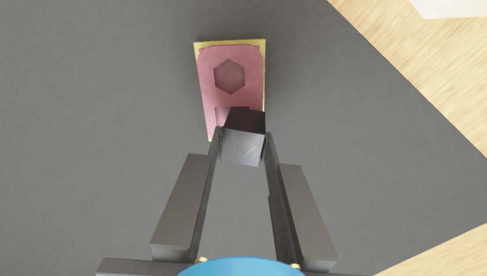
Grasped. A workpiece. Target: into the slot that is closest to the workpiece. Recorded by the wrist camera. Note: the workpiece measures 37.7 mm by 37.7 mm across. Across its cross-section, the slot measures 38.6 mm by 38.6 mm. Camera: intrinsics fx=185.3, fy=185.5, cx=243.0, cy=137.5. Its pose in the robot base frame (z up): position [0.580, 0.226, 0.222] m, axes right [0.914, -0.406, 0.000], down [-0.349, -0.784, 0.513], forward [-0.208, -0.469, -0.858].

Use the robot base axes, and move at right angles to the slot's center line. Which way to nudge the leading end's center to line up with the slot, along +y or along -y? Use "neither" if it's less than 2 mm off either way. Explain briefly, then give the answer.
Move right ≈ -15.0 mm, along [0.89, -0.45, 0.00]
Move farther from the camera ≈ 0.6 mm, along [-0.45, -0.89, 0.00]
y: -15.0 × -0.45 + 0.6 × -0.89 = 6.2 mm
Answer: +y

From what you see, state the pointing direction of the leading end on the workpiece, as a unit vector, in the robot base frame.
[0.09, -0.03, -1.00]

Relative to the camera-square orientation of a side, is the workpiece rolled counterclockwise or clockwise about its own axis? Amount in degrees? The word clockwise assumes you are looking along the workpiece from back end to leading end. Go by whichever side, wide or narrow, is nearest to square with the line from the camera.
1° counterclockwise

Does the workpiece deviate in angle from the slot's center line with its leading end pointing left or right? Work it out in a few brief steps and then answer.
Leading end at (245, 123)
30 mm back along its center line: (243, 137)
If it were straight, that would be at (246, 137)
The difference has a component of 2.7 px left
At about 0.99 px/mm, that's 2.7 / 0.99 = 2.7 mm
Its back end leans asin(2.7 / 30) = 5° that way, so its leading end points right
Answer: Right

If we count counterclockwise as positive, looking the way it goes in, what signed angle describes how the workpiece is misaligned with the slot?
-10°

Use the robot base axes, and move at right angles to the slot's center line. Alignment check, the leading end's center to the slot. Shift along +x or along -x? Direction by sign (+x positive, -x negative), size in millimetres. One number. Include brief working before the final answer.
Move right ≈ -15.0 mm, along [0.89, -0.45, 0.00]
Move farther from the camera ≈ 0.6 mm, along [-0.45, -0.89, 0.00]
x: -15.0 × 0.89 + 0.6 × -0.45 = -13.6 mm
Answer: -13.6

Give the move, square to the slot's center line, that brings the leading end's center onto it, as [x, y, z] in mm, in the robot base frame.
[-13.7, 6.2, 0.0]
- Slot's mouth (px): (232, 122)
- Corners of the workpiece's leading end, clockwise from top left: (231, 106), (264, 111), (258, 139), (228, 134)
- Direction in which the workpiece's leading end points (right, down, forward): [0.09, -0.52, 0.85]
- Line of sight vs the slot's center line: 26°
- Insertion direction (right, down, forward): [0.00, -0.51, 0.86]
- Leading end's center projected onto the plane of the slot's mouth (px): (245, 122)
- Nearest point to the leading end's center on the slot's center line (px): (232, 123)
